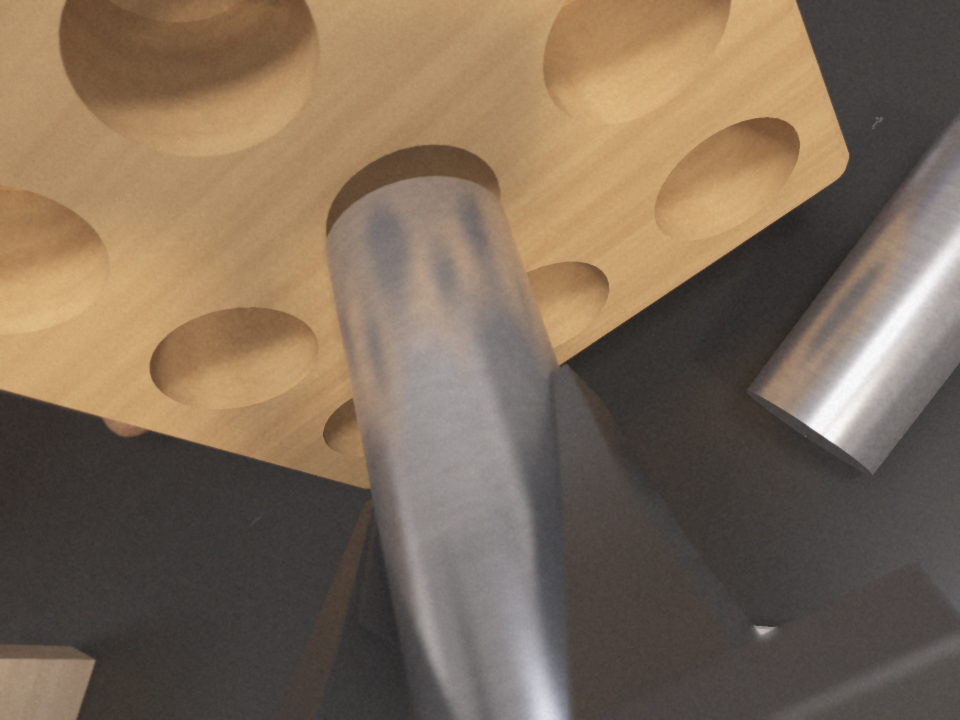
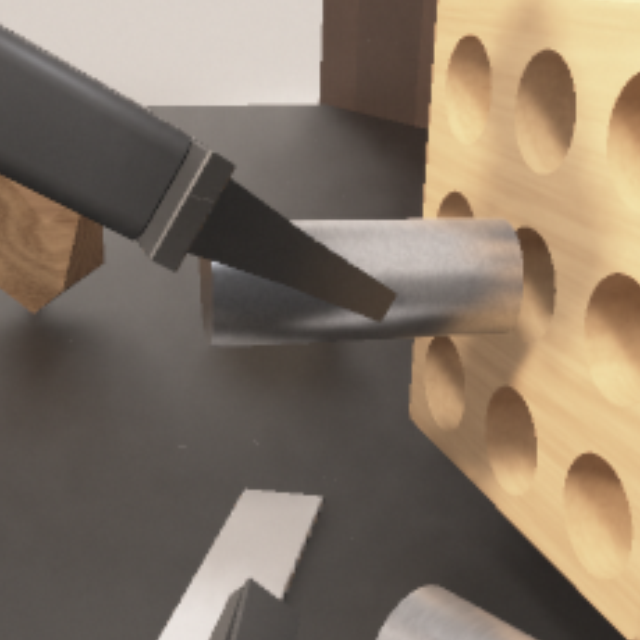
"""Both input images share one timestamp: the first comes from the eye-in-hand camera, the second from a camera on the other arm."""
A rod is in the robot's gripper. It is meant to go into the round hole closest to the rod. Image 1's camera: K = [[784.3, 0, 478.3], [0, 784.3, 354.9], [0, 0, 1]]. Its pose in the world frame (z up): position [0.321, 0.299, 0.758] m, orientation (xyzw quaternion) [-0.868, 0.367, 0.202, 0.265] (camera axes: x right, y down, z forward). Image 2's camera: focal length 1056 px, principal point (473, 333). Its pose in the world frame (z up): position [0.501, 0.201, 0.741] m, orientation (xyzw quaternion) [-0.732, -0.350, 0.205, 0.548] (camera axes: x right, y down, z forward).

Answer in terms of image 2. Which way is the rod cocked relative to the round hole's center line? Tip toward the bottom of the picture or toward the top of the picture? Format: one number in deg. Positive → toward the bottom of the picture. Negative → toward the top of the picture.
1.0

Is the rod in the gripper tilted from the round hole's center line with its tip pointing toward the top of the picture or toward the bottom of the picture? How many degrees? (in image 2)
down, 1.0 degrees

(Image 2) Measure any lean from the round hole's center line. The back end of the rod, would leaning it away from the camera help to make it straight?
No

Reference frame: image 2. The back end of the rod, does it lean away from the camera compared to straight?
Yes

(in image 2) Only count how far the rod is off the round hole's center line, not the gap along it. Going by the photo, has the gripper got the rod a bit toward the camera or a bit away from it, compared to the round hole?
A bit toward the camera, 0.8 mm.
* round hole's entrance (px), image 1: (415, 218)
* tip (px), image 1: (417, 242)
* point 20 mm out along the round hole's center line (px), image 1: (450, 303)
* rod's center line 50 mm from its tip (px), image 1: (494, 525)
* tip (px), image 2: (501, 275)
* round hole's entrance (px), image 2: (526, 284)
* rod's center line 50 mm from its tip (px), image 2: (316, 281)
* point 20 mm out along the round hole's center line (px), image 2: (459, 288)
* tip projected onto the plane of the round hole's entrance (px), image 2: (527, 274)
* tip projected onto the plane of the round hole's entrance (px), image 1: (405, 211)

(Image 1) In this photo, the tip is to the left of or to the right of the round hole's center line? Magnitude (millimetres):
left, 1.2 mm

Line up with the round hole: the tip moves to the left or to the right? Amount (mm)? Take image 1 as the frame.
right, 1.2 mm
